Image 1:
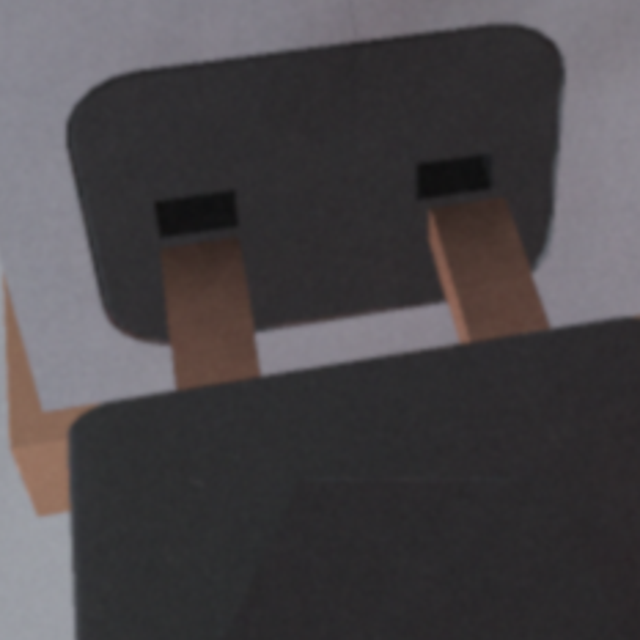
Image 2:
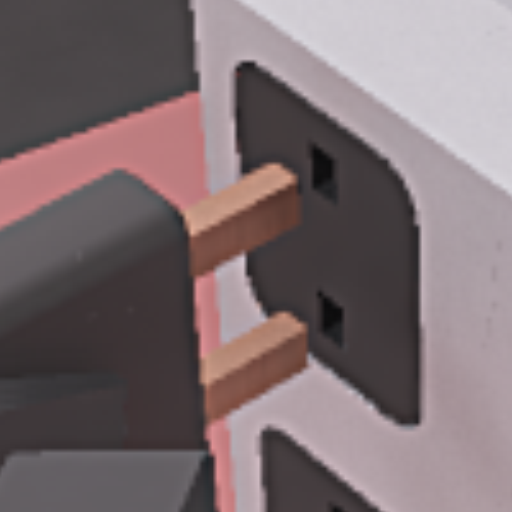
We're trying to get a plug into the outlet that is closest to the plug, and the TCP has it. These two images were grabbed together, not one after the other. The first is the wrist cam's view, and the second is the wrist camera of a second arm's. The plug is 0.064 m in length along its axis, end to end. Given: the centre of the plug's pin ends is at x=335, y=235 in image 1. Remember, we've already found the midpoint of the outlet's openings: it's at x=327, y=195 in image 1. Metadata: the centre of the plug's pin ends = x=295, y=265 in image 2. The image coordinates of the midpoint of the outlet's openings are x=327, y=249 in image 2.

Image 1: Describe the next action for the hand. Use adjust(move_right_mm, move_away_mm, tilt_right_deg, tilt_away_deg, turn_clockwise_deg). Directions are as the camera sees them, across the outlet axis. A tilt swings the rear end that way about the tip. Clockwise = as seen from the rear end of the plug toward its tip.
adjust(0.1, -0.1, 0, 0, 0)
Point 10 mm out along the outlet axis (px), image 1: x=347, y=282
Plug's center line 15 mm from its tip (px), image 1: x=368, y=376
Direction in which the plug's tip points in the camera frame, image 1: [-0.21, -0.66, 0.72]
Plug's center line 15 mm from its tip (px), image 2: x=189, y=324
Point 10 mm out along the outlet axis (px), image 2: x=258, y=287
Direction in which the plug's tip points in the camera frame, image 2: [0.70, -0.46, 0.55]
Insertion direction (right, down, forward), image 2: [0.70, -0.46, 0.55]
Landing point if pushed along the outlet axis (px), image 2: x=327, y=248
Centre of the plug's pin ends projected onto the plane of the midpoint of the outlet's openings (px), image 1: x=326, y=196
